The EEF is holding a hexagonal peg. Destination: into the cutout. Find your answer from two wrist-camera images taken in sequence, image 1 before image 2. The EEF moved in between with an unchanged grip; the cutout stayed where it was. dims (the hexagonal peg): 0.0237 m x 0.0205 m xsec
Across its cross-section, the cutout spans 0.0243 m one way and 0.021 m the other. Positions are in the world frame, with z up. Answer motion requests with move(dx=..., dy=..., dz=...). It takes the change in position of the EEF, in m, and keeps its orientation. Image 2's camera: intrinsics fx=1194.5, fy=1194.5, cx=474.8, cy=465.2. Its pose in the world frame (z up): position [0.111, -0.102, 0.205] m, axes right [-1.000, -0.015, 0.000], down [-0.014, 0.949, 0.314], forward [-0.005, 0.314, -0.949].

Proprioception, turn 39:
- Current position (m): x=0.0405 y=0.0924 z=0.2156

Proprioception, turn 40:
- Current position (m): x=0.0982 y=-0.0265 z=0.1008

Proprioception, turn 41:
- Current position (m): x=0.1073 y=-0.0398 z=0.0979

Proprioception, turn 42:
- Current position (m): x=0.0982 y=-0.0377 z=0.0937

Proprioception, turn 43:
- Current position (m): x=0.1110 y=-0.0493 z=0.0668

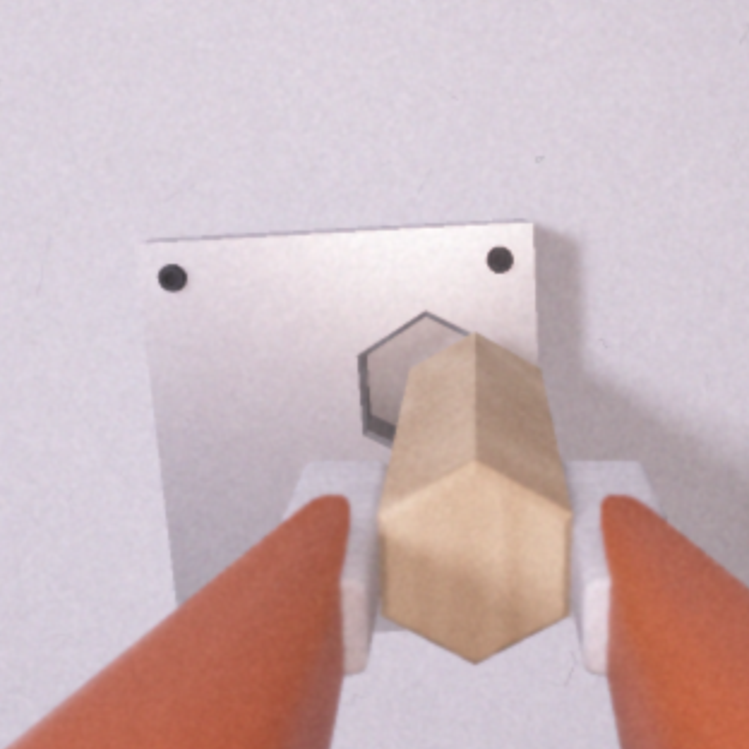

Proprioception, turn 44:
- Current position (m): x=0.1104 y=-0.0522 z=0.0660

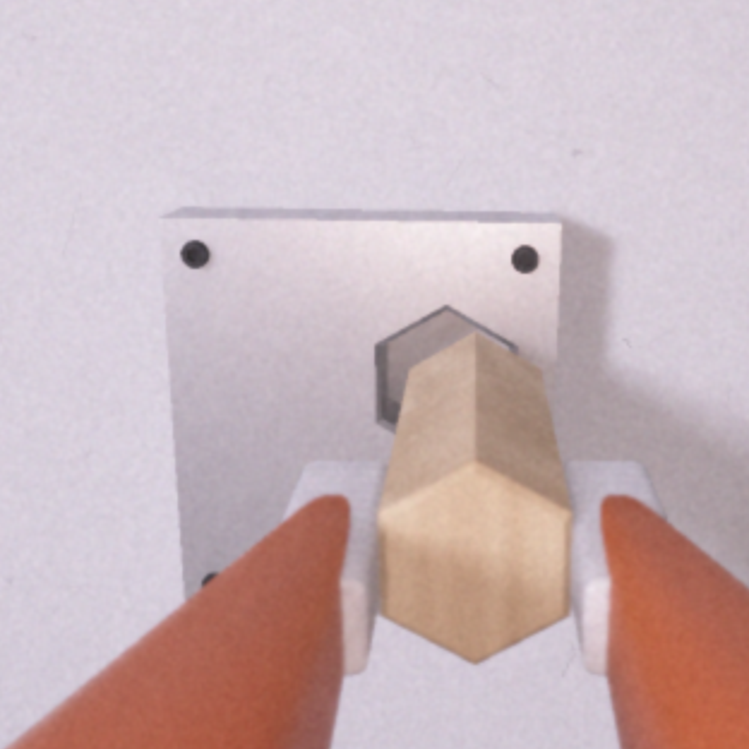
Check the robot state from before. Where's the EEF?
x=0.1104 y=-0.0522 z=0.0660

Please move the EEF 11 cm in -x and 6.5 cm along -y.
move(dx=-0.1100, dy=-0.0650, dz=0.0000)

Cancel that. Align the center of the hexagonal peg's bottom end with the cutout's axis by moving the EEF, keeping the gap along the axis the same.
move(dx=0.0048, dy=-0.0015, dz=0.0000)

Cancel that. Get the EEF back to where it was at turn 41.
move(dx=-0.0031, dy=0.0124, dz=0.0319)
